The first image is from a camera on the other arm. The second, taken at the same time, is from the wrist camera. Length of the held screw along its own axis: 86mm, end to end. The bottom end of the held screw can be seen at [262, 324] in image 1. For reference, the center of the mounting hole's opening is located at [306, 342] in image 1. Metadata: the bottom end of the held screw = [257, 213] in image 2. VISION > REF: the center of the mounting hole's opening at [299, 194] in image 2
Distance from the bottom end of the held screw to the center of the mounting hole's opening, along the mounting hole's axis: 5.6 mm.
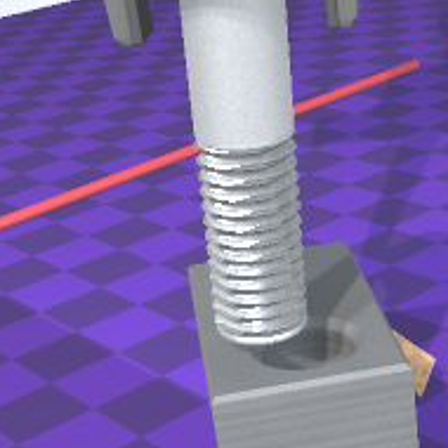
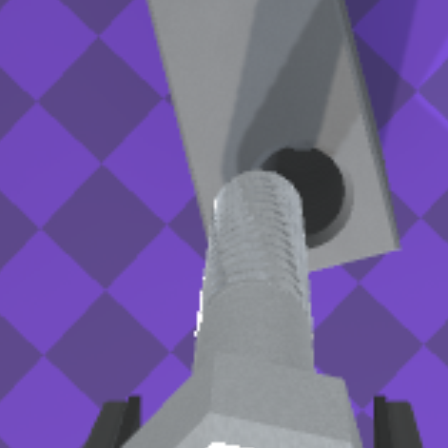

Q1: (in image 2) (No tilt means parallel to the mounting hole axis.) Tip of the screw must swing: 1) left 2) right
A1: 2
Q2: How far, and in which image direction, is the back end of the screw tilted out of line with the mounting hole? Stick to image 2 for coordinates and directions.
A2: 3.0° to the right
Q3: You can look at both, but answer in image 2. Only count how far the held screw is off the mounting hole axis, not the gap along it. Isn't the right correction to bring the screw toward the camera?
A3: Yes
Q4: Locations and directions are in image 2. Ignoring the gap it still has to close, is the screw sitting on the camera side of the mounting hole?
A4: No
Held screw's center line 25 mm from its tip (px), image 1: [252, 215]
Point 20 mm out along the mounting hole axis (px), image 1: [296, 256]
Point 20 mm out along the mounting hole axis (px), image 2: [297, 239]
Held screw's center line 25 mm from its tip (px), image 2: [255, 278]
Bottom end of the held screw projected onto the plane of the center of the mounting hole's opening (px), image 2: [259, 201]
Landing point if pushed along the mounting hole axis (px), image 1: [265, 347]
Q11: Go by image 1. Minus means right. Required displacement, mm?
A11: -9 mm
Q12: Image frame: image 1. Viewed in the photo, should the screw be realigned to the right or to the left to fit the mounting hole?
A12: Right
